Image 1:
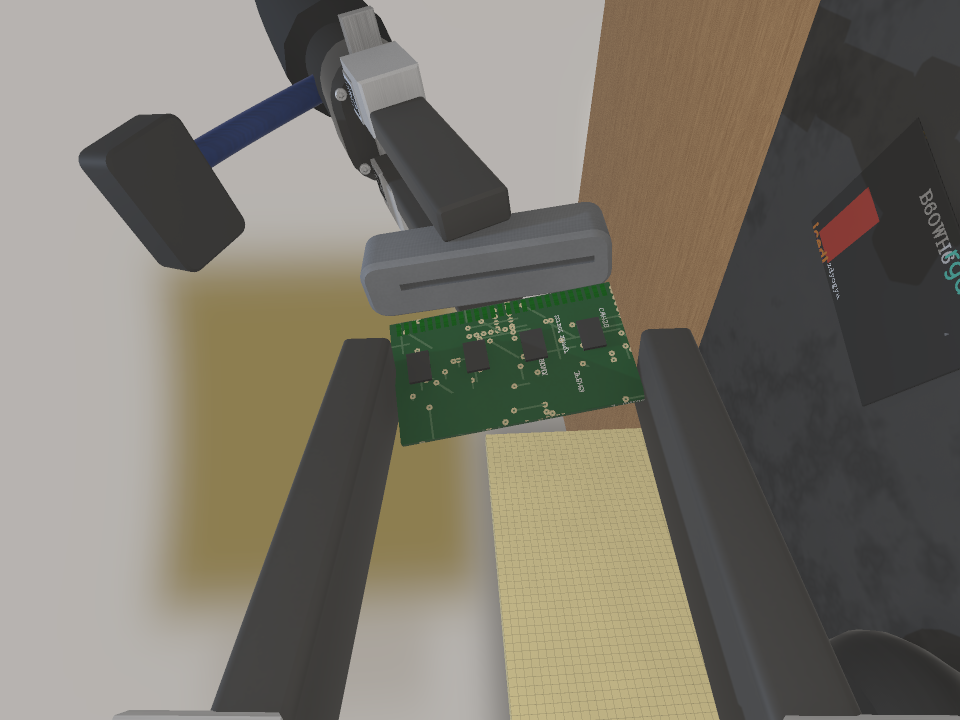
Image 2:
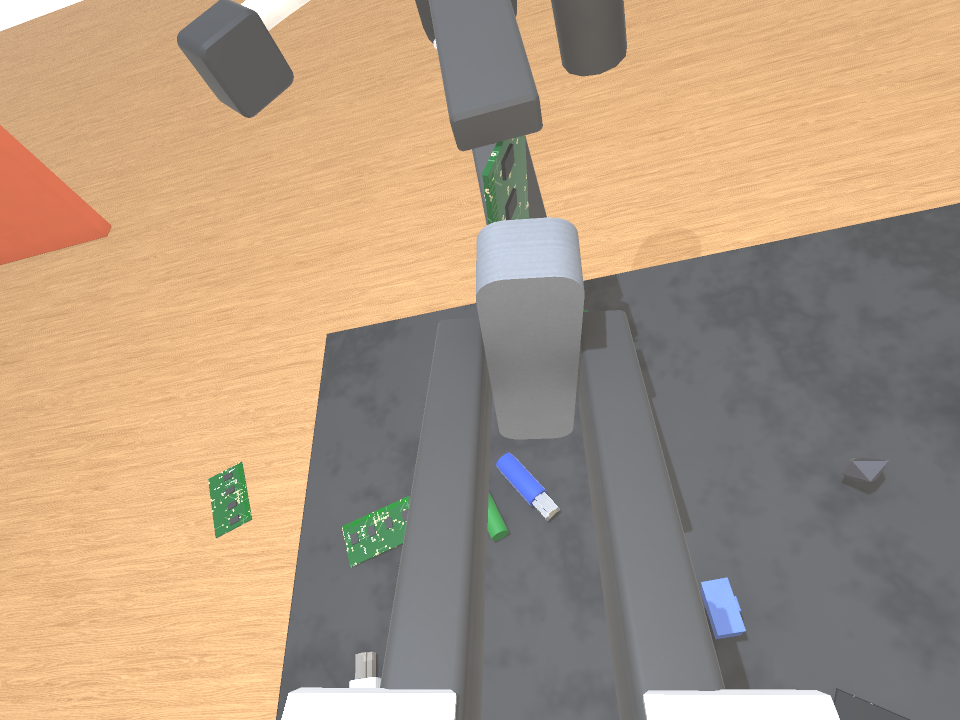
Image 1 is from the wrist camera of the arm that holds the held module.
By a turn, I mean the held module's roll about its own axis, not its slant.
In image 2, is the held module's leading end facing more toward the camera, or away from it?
Toward

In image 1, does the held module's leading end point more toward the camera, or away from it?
Away

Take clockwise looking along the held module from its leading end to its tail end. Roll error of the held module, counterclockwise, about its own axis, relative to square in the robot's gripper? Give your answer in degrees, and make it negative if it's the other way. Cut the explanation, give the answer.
-3

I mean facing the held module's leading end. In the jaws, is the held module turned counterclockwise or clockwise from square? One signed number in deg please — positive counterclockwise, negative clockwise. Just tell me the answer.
-3

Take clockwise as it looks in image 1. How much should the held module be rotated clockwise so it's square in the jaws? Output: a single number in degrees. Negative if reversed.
3
